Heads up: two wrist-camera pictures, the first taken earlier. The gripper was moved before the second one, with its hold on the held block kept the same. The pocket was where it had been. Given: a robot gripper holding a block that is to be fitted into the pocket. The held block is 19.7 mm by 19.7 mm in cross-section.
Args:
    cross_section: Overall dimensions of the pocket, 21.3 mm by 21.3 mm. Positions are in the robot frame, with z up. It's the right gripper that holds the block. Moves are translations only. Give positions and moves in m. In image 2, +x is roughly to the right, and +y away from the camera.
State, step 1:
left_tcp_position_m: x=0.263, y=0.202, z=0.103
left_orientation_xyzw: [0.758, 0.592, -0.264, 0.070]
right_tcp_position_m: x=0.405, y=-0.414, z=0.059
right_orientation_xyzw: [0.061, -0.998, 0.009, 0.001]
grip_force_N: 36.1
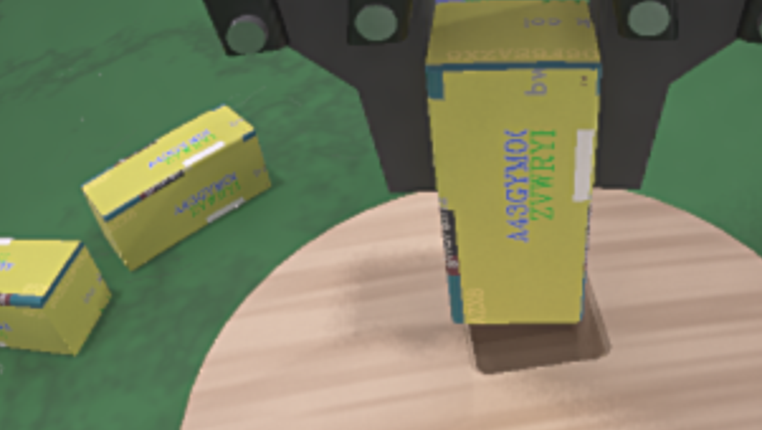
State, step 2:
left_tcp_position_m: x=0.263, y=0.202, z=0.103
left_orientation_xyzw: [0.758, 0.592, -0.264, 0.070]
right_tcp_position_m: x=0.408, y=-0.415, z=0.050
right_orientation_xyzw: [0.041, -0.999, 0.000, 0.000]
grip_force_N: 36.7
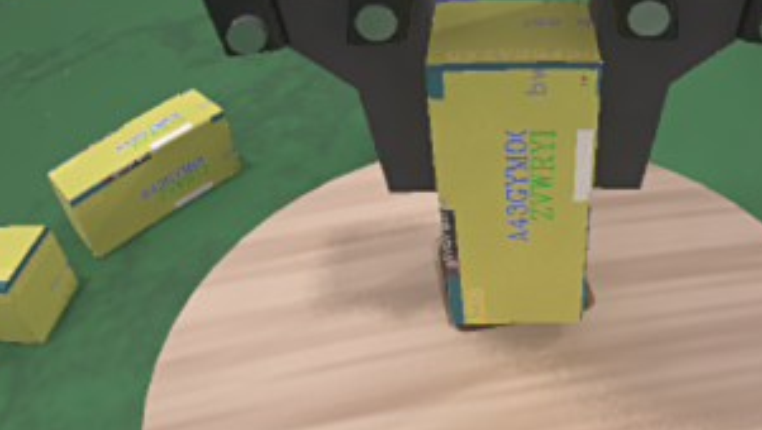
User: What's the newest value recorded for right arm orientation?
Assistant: [0.041, -0.999, 0.000, 0.000]

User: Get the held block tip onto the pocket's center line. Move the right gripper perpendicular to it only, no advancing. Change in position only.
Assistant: x=-0.001, y=0.003, z=0.000
